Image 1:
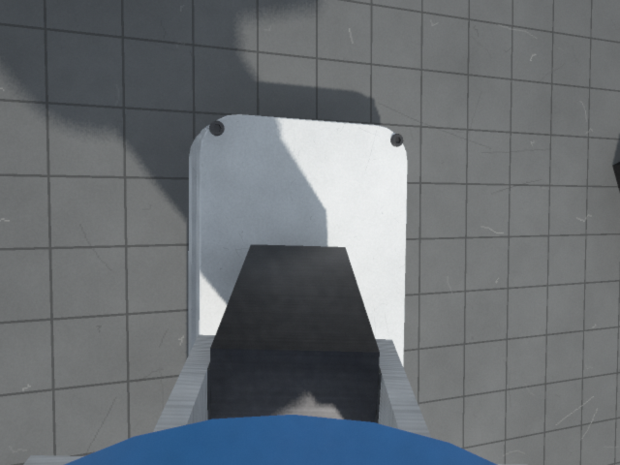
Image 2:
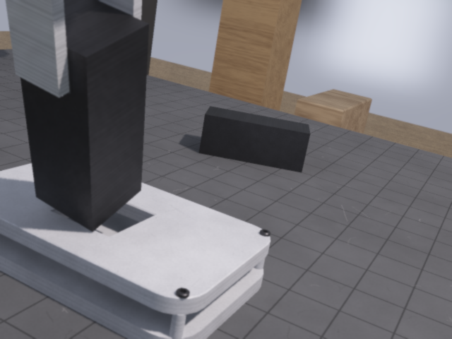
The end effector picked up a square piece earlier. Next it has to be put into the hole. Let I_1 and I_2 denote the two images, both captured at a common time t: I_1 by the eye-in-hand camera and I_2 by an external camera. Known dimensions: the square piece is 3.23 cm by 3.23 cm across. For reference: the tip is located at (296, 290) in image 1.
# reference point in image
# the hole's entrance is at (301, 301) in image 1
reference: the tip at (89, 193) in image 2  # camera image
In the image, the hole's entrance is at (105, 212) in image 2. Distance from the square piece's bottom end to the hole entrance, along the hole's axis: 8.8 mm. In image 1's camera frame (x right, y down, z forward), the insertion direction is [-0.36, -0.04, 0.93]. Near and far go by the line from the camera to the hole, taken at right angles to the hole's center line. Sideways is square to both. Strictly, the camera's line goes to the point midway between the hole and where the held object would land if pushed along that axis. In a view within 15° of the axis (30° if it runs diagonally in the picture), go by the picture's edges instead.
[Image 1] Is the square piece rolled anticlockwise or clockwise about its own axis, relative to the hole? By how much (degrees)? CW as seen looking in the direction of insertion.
1° anticlockwise
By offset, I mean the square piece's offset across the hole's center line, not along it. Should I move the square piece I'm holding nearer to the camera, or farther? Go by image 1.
I should move it farther.
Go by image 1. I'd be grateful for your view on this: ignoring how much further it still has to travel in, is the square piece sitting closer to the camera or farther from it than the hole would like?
closer
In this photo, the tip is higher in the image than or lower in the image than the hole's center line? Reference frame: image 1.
Higher
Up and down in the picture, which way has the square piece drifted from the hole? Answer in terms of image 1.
Up
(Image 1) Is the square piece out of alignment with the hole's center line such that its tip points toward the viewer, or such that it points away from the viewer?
Away
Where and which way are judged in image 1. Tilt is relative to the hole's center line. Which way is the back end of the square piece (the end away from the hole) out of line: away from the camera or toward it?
Toward it
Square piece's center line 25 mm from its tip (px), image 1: (296, 317)
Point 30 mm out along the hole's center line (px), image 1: (334, 317)
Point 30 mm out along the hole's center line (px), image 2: (111, 150)
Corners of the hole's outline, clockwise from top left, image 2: (51, 210), (101, 192), (155, 214), (109, 236)
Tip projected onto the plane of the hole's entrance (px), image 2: (88, 211)
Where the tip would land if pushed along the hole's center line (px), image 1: (288, 287)
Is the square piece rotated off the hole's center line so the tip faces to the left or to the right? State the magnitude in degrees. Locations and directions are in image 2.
5° right
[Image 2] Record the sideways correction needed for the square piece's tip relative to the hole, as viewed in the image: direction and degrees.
Left, 5°
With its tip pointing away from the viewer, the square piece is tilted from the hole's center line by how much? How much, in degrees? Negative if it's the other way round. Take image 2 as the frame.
22
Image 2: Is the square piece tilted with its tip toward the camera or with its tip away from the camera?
It's tilted 22° with its tip away from the camera.
